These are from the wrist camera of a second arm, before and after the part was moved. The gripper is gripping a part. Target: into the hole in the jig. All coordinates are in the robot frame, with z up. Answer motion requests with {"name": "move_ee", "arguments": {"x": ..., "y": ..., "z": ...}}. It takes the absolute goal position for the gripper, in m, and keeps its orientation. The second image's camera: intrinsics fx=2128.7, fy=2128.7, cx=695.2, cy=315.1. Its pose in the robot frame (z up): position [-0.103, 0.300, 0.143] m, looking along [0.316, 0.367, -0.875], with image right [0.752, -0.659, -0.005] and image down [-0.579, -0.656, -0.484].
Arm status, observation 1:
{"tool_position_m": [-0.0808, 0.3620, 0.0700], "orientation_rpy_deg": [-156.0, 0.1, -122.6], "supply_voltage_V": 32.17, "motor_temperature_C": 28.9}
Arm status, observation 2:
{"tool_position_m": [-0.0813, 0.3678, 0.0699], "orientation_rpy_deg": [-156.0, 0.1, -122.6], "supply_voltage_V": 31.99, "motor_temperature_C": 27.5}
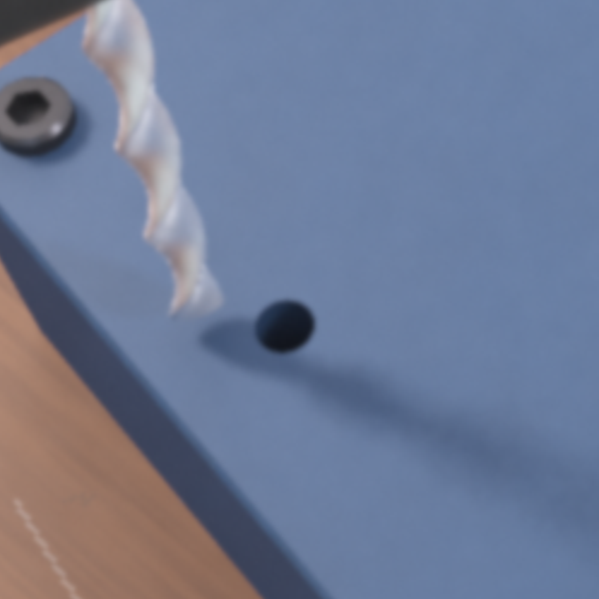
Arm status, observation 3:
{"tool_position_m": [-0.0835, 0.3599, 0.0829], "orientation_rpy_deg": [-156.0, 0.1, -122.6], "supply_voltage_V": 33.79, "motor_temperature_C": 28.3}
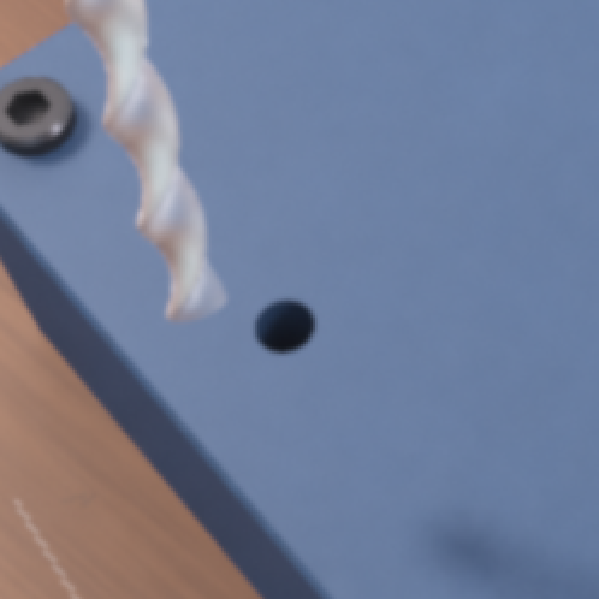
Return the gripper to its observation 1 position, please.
{"name": "move_ee", "arguments": {"x": -0.0808, "y": 0.3620, "z": 0.0700}}
